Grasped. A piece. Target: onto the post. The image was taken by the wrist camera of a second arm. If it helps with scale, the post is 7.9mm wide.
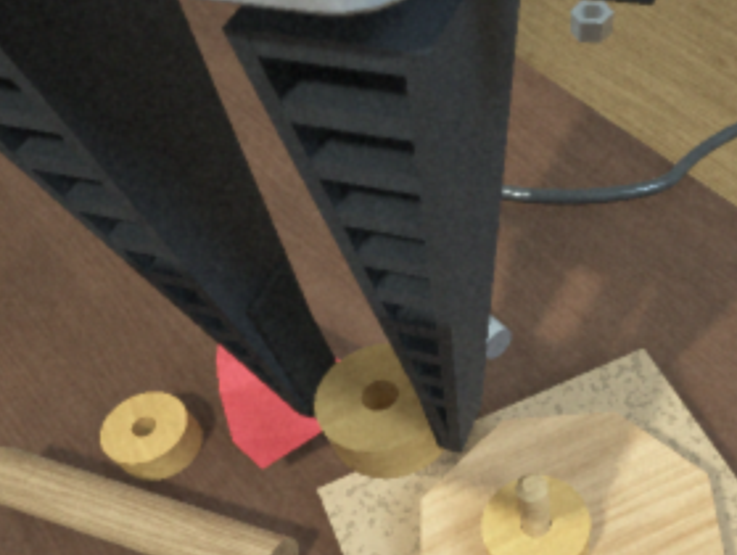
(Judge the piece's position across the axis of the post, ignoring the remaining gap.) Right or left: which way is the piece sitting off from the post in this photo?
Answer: left

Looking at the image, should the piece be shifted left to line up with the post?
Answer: No

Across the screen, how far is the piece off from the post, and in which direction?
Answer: 27 mm to the left

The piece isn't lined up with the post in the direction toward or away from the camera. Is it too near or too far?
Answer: Too far

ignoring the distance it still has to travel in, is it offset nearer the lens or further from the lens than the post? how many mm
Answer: further from the lens, 20 mm
